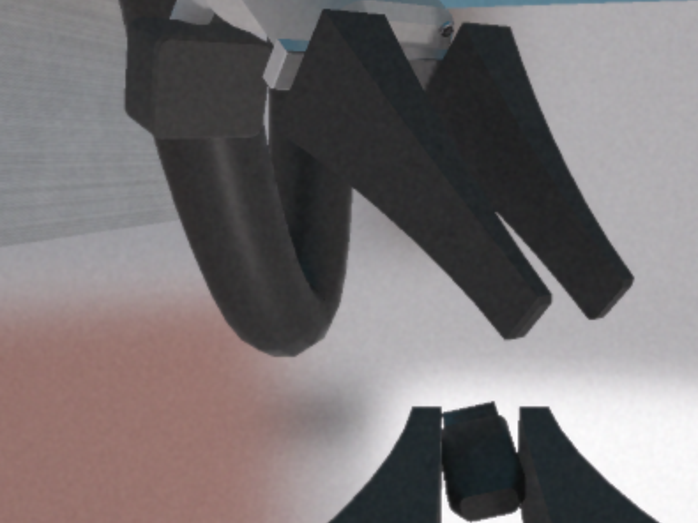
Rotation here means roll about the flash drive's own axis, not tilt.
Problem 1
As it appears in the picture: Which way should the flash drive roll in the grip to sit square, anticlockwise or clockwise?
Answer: clockwise
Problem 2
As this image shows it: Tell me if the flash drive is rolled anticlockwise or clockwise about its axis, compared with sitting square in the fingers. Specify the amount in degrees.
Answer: anticlockwise, 12.1°
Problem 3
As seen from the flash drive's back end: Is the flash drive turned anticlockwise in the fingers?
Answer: yes
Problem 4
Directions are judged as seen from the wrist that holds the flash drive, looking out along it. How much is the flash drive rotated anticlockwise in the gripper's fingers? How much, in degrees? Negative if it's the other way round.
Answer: 12.1
